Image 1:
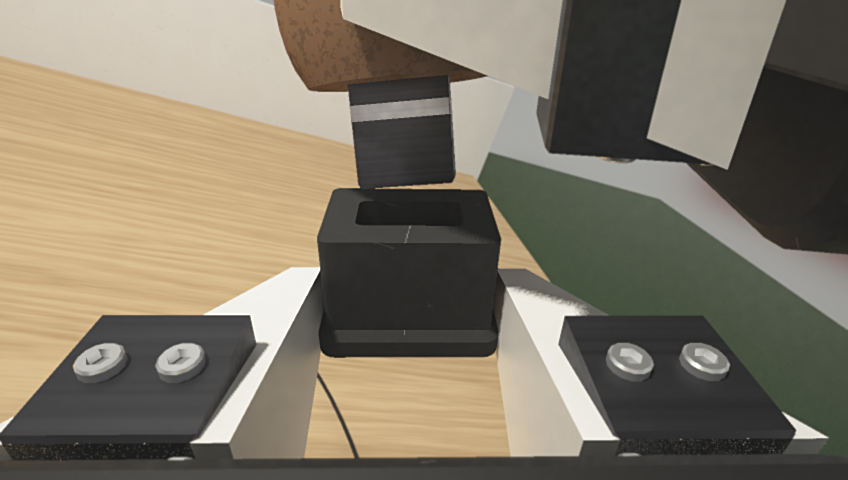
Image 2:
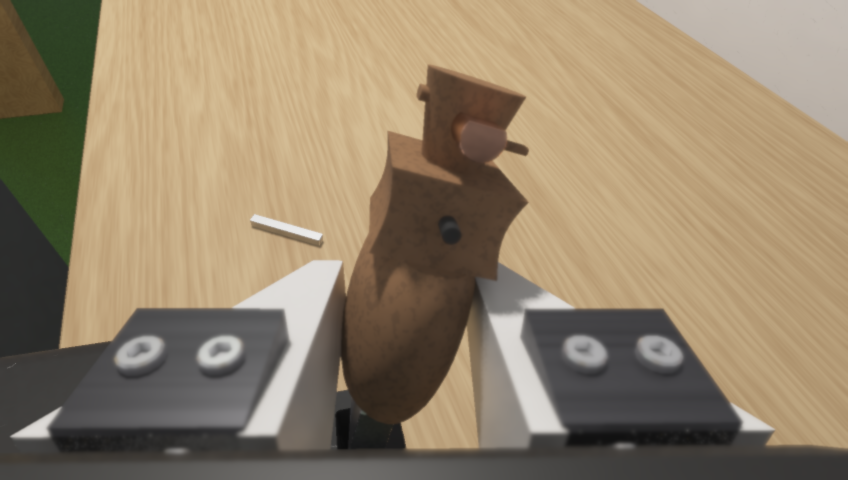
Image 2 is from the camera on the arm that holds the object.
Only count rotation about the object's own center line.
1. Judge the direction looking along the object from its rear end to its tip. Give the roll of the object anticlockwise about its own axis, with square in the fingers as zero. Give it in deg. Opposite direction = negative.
+4

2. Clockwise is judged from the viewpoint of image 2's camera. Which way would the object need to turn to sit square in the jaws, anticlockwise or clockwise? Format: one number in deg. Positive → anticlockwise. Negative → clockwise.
-4

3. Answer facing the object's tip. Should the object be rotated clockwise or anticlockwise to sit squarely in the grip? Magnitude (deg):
4° anticlockwise

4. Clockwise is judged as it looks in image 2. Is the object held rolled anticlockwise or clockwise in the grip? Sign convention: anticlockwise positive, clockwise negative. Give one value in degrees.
+4
